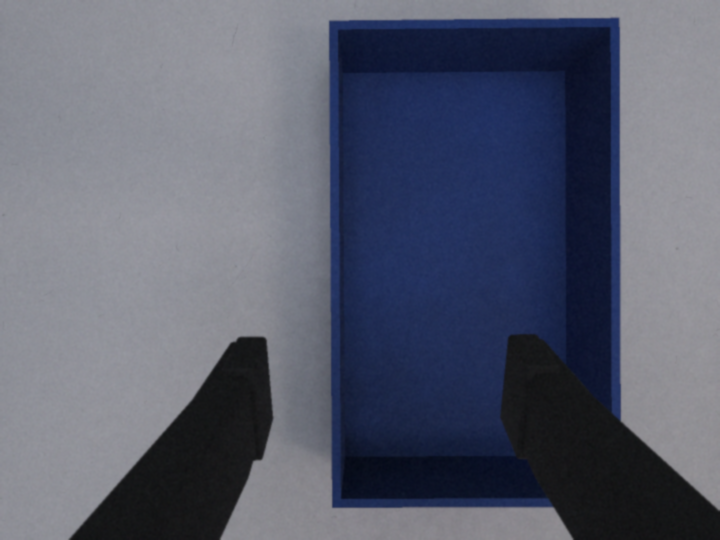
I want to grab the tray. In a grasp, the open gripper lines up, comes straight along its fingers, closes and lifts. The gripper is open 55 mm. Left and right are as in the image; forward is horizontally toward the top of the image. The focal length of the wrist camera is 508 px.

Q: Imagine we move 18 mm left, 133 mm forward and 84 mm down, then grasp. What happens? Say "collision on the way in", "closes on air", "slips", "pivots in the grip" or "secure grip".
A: closes on air

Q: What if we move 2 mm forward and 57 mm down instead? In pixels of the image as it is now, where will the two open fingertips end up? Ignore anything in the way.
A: [300, 338] and [458, 336]

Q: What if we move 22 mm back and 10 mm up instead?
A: [261, 489] and [516, 488]

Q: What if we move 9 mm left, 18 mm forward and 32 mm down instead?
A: [259, 297] and [443, 295]
